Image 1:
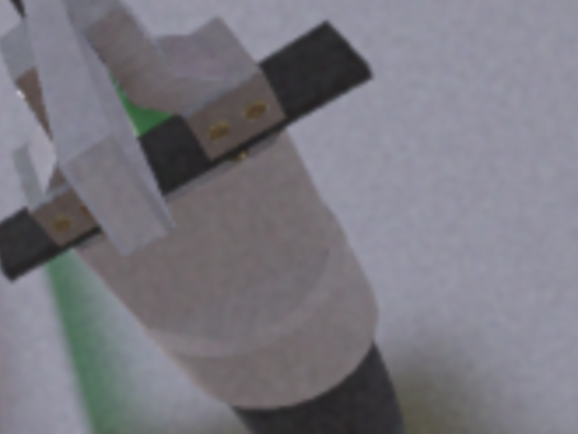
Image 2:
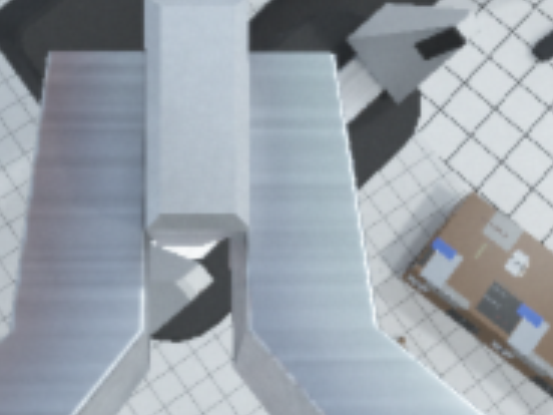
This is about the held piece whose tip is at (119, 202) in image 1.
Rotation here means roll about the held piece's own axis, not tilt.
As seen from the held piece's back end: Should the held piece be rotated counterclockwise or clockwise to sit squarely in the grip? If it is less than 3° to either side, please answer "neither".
neither
